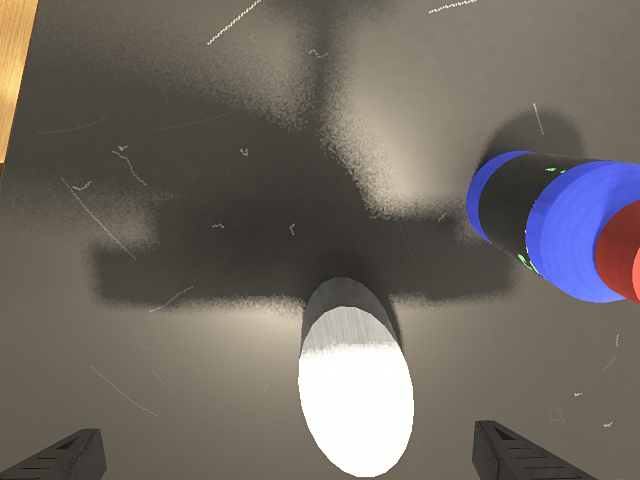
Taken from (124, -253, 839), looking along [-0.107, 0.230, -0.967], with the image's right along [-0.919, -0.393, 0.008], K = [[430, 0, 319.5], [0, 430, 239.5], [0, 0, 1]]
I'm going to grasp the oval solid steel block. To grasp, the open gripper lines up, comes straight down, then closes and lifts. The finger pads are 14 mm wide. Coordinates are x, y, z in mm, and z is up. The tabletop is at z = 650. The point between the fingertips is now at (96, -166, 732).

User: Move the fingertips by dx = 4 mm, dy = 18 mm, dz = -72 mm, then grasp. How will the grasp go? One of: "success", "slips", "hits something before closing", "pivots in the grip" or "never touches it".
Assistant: hits something before closing
